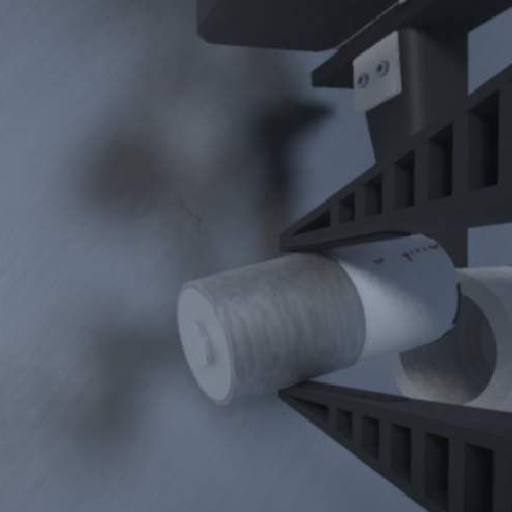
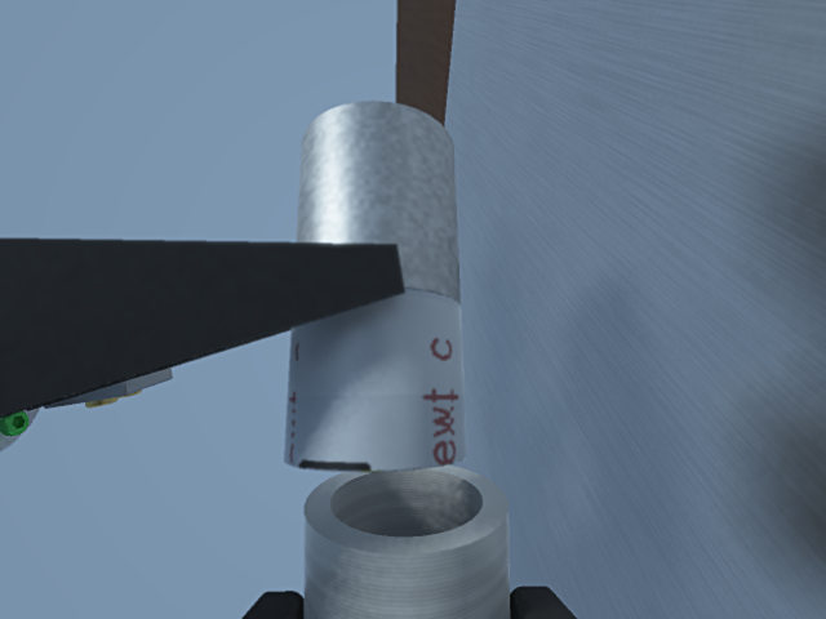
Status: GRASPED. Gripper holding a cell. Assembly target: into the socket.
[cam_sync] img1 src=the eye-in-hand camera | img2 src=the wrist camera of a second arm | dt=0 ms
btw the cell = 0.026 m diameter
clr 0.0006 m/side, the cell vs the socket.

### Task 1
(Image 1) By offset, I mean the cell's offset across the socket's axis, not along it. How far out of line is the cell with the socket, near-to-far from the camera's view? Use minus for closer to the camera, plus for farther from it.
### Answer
-5 mm

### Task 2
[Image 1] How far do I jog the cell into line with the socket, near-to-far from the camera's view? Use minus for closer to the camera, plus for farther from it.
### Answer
+5 mm

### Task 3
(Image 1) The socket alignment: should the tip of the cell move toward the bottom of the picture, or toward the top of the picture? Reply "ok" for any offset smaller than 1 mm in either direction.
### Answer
down

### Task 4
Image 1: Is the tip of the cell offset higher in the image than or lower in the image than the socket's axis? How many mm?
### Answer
higher, 14 mm
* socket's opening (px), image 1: x=441, y=347
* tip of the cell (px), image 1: x=409, y=285
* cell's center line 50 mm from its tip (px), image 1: x=202, y=344
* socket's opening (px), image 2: x=406, y=496
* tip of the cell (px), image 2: x=377, y=458
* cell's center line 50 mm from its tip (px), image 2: x=379, y=154
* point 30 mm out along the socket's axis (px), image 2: x=405, y=330
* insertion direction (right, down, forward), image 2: [0.01, 1.00, -0.03]
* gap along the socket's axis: 12 mm
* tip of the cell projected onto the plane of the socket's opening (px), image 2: x=377, y=541
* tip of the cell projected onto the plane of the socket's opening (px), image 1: x=455, y=283

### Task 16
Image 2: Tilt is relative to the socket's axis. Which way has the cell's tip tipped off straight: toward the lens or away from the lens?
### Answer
Toward the lens, by 11°.

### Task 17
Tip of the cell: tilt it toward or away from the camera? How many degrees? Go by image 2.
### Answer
Away, 11°
